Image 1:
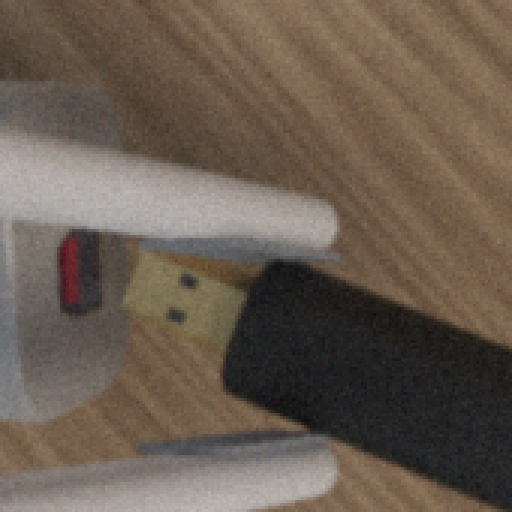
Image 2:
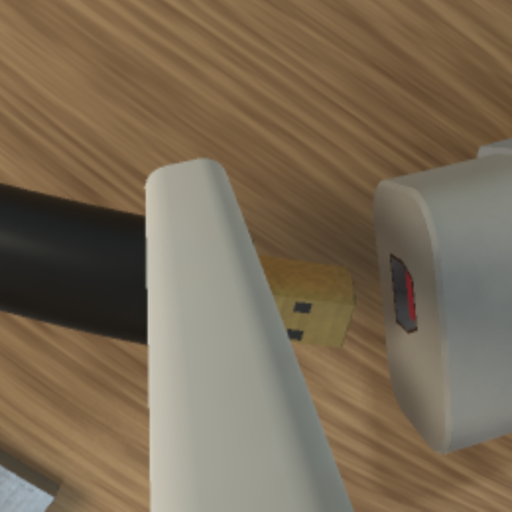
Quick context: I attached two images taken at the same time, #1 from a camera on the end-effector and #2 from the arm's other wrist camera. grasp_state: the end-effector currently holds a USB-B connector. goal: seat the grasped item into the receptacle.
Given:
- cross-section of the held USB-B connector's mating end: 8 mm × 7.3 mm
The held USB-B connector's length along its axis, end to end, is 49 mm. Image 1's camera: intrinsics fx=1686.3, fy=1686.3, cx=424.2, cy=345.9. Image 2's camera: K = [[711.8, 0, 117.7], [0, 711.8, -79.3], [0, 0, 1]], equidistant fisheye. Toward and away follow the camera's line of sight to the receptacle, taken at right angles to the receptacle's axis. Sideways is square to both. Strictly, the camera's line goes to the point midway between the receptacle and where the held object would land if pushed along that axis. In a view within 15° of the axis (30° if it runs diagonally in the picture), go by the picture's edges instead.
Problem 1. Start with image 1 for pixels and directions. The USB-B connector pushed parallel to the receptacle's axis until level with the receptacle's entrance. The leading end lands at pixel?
(76, 272)

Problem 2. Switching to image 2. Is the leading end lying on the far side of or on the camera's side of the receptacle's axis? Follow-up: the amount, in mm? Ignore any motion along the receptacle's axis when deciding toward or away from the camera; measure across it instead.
0.7 mm to the camera's side

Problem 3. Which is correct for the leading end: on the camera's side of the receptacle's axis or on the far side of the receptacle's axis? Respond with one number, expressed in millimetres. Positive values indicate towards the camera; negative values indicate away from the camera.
+0.7

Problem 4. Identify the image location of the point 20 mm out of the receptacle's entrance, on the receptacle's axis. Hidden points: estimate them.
(231, 329)

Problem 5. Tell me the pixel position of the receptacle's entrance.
(403, 296)

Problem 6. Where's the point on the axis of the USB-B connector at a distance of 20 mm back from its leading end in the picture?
(169, 285)

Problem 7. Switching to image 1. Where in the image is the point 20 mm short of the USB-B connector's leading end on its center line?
(328, 354)

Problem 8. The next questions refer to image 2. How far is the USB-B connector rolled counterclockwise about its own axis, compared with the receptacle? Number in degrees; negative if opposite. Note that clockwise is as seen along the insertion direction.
-13.8

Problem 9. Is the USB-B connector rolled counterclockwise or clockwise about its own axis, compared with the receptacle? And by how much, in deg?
13.8° clockwise

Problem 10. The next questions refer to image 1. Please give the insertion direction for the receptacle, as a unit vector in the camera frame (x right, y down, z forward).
[-0.96, -0.07, 0.28]

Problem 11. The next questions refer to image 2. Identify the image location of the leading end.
(344, 311)

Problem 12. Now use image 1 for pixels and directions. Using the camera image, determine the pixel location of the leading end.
(142, 277)

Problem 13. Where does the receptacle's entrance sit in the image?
(79, 271)

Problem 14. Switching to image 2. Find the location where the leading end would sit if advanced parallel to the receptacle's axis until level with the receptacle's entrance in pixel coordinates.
(405, 297)

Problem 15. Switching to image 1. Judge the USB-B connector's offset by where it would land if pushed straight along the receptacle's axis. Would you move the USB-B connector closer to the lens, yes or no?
No
